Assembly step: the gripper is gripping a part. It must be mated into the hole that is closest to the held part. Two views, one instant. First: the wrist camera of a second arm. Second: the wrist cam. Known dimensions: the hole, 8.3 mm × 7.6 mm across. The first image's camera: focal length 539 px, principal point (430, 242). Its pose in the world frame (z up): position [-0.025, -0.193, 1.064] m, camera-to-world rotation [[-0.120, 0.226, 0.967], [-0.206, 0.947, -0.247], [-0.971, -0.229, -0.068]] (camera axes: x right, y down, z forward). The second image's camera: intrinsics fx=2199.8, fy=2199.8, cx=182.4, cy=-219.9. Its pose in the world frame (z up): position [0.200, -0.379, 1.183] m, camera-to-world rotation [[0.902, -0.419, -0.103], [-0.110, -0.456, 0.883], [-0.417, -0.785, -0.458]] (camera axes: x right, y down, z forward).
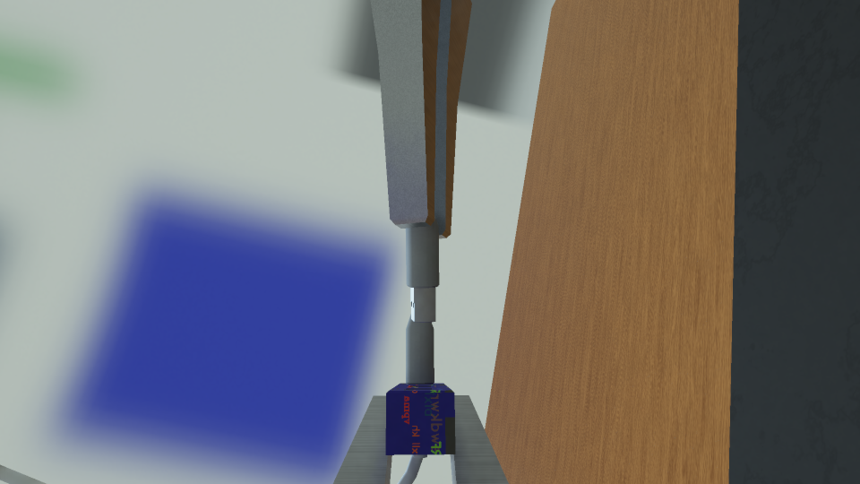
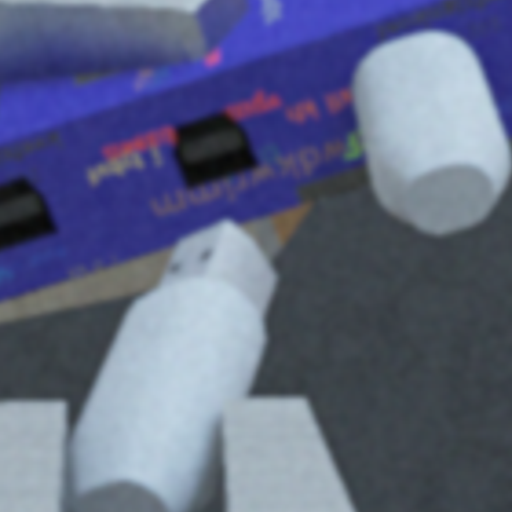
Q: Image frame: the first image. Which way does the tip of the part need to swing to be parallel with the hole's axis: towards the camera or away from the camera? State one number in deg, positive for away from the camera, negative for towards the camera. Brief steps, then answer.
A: If it were straight, the part would be seen about 95° from end-on
It's seen about 80° from end-on
Its rear end leans 95 - 80 = 15° towards the camera, so its tip points away from the camera
=> -15
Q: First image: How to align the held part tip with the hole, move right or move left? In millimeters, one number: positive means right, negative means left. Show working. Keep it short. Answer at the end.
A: Tip at (423, 320), hole at (419, 386)
Gap along the axis ≈ 22.0 mm
Pushed straight in, it lands at (423, 386)
Its miss has a component of 3.8 px right
Scale that way ≈ 2.97 px/mm
Offset = 3.8 / 2.97 = 1.3 mm
=> -1.3
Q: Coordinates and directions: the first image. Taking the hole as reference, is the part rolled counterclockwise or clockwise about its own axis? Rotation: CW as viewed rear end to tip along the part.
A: Counterclockwise
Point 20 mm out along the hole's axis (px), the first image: (419, 326)
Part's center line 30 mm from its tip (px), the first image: (422, 233)
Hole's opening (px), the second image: (211, 148)
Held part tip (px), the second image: (223, 259)
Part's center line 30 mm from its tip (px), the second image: (147, 452)
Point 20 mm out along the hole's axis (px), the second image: (218, 238)
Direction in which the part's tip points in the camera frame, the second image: [0.23, -0.34, 0.91]
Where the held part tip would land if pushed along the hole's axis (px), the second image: (215, 159)
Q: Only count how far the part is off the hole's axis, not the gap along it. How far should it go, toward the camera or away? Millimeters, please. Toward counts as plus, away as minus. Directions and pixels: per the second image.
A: +1.2 mm
